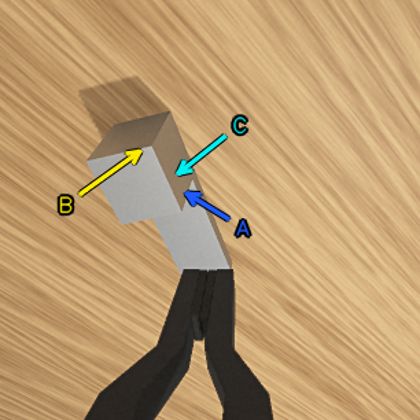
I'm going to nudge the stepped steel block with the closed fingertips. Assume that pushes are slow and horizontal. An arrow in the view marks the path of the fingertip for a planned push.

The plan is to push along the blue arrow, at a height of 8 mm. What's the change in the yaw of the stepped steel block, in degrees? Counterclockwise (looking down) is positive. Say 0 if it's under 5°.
-14
